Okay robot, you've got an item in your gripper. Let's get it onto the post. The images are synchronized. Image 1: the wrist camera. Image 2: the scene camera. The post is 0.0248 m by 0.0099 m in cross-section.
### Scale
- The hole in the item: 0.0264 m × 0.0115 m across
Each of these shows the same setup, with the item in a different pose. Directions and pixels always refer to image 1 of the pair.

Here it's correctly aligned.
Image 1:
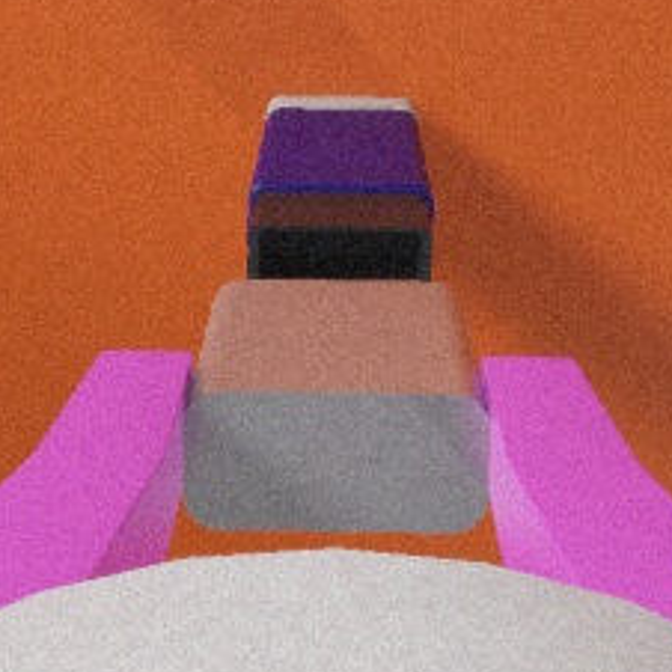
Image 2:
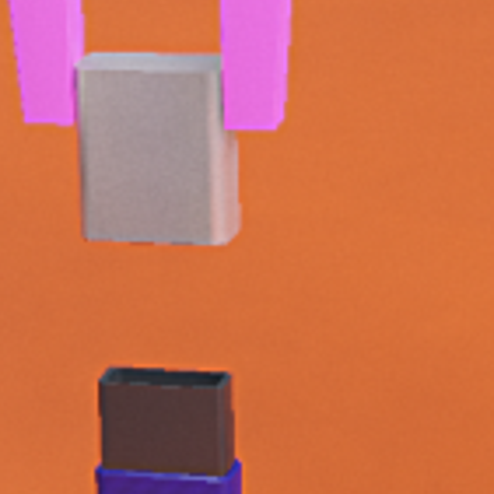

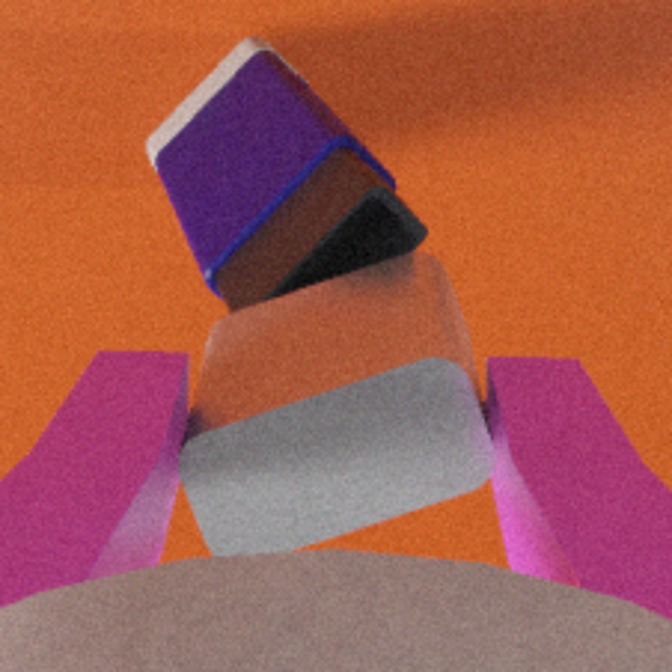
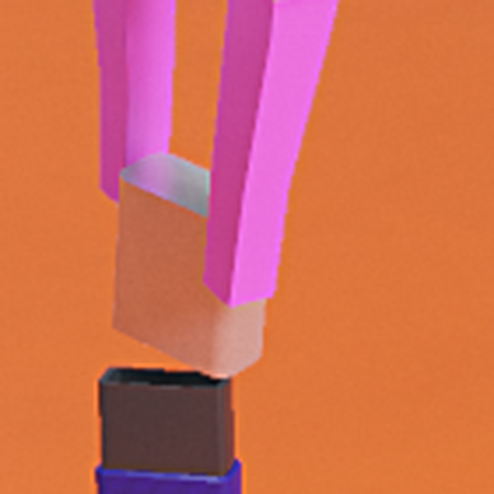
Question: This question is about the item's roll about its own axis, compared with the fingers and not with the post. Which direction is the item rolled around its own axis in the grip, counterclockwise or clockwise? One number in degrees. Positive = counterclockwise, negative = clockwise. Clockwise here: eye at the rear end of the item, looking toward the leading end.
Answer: 21

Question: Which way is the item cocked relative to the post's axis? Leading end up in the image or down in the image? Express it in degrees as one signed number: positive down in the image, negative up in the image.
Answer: 3

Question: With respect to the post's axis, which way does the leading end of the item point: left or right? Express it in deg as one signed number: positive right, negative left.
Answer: 14

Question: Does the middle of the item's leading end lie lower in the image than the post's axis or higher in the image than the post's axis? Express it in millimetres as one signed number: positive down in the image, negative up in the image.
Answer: 4.3

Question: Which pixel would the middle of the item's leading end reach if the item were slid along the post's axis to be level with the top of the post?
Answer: (324, 315)

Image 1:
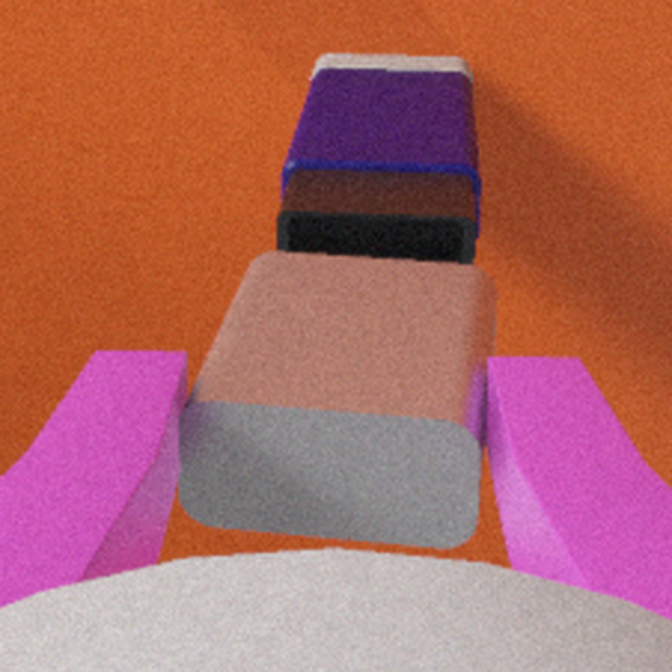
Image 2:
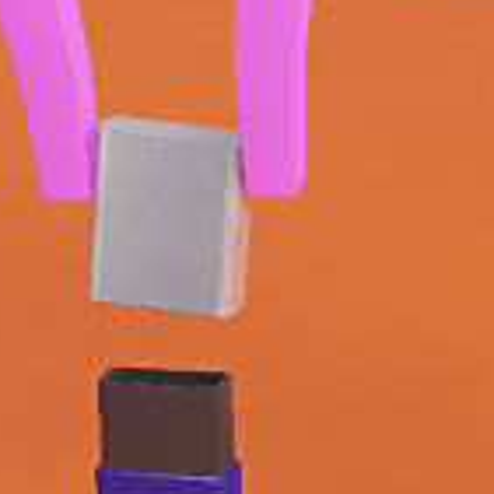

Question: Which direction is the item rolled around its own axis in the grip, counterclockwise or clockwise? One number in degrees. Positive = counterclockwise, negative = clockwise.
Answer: 1

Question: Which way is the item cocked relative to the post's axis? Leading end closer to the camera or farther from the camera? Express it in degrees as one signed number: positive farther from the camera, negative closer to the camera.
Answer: -5

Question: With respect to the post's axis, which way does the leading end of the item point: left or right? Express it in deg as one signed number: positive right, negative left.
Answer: 4

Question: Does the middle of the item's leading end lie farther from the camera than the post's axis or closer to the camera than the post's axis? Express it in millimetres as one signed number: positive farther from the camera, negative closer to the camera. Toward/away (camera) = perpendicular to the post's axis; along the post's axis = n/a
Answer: 2.0

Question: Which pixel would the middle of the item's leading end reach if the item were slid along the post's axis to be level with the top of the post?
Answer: (375, 266)

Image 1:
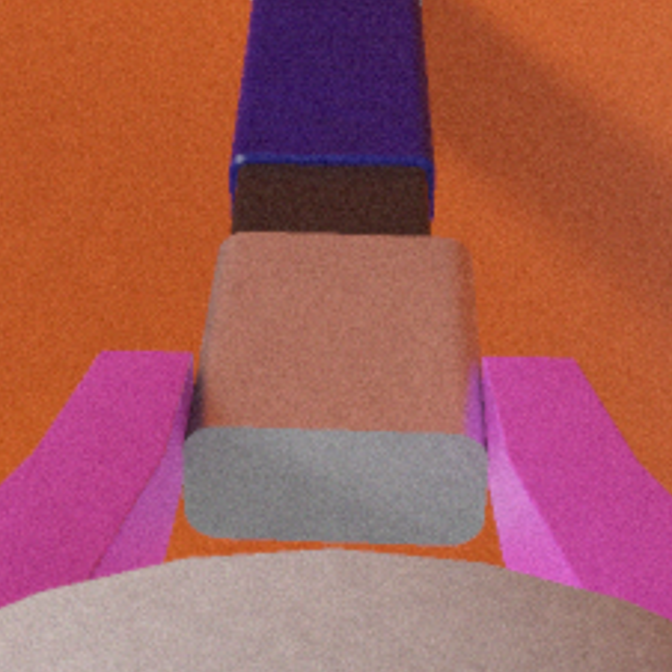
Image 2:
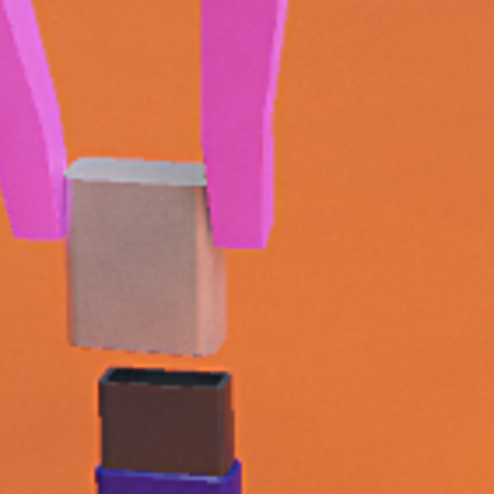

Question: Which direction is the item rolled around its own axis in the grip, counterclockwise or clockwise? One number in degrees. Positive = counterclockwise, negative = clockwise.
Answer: 0

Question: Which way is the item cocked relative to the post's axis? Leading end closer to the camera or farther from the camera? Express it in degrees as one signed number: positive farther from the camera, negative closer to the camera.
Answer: 1

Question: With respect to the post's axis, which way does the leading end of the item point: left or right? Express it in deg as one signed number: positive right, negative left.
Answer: 1

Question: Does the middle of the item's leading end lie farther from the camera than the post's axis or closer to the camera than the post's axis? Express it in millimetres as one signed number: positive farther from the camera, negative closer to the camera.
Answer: -5.7

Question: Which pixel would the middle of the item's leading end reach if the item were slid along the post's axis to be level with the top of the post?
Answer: (345, 237)
